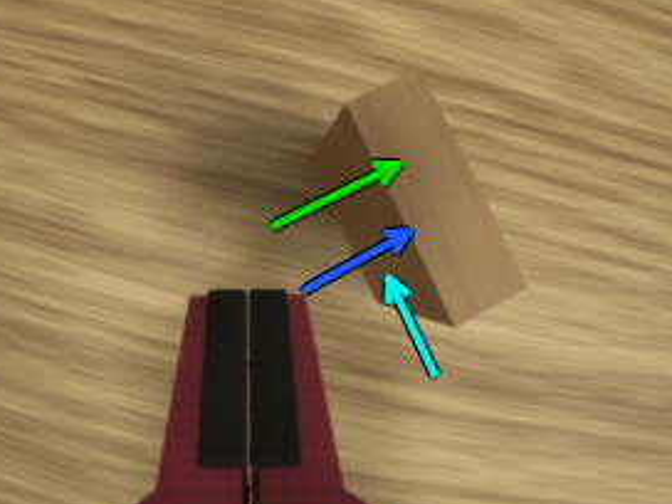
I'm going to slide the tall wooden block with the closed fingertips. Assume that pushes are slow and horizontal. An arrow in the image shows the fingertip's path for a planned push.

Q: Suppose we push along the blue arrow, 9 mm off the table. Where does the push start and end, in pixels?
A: From (305, 289) to (408, 232)

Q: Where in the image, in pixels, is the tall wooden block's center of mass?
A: (394, 211)

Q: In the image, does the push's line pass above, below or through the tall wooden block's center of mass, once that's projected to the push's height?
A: Below it

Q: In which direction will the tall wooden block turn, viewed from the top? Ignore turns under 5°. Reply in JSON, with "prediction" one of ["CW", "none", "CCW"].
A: {"prediction": "CCW"}
